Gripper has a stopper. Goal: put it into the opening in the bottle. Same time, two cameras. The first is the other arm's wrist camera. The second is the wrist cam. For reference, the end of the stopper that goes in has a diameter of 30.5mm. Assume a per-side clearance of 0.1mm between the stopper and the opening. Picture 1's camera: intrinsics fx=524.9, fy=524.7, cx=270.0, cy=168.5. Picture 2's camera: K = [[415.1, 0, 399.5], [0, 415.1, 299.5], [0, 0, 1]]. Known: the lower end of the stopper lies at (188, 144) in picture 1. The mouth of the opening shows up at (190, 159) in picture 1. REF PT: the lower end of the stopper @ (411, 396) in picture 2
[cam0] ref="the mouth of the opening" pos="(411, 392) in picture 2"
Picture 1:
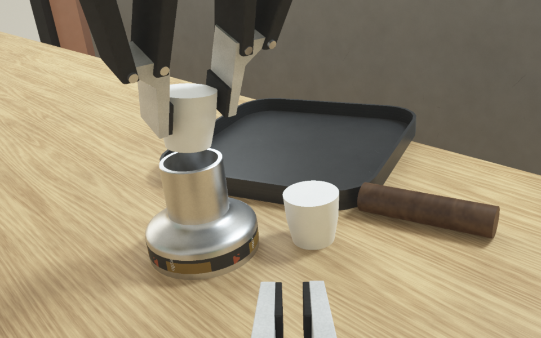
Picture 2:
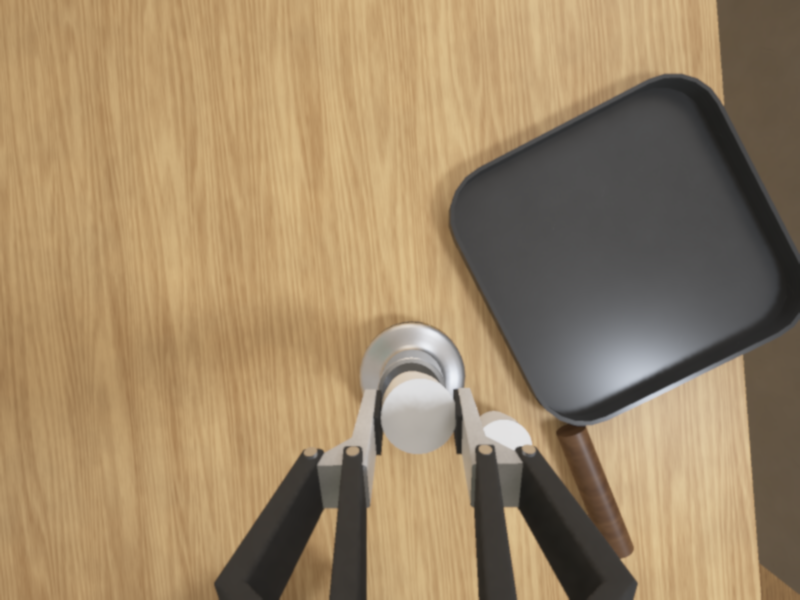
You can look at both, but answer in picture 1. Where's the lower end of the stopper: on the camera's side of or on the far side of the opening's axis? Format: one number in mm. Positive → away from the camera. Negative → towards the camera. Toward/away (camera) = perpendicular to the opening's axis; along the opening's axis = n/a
0.1
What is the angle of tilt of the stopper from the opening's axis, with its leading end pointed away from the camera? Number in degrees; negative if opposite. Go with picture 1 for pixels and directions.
-1
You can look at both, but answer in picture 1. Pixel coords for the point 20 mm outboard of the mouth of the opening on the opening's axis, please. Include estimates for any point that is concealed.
(185, 125)
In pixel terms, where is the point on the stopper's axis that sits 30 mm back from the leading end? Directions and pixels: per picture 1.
(186, 91)
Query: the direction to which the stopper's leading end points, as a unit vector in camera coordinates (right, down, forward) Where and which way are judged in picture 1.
[-0.03, 0.93, 0.38]
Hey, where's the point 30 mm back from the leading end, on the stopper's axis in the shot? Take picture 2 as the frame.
(419, 416)
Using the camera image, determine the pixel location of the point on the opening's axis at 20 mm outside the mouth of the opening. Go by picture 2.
(411, 402)
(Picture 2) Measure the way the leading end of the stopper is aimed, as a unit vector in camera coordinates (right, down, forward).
[-0.08, -0.05, 1.00]
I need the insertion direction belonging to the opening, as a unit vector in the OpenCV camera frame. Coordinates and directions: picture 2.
[0.04, -0.02, 1.00]
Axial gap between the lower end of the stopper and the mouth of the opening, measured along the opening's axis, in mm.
8.9 mm
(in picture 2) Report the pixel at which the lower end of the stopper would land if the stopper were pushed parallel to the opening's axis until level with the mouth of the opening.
(411, 392)
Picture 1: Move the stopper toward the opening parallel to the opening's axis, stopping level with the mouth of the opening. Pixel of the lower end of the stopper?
(190, 159)
